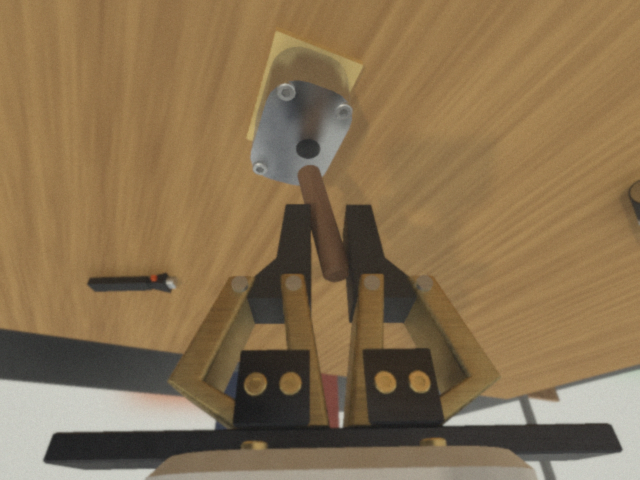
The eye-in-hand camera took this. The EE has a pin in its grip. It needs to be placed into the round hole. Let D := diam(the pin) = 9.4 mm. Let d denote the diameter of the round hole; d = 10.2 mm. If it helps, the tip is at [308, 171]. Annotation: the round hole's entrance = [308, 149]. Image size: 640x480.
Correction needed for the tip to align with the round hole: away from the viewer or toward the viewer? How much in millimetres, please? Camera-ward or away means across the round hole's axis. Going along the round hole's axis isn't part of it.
toward, 4.1 mm
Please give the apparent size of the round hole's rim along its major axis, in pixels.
25 px
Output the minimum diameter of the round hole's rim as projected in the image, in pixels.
20 px
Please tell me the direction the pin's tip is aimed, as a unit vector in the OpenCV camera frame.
[-0.21, -0.79, 0.58]
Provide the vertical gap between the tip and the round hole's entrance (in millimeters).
9.0 mm
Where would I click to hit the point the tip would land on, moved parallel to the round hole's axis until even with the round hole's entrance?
[308, 156]
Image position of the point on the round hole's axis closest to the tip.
[308, 164]
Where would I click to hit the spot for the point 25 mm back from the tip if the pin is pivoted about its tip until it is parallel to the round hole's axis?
[308, 219]
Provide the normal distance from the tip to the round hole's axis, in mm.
4.1 mm
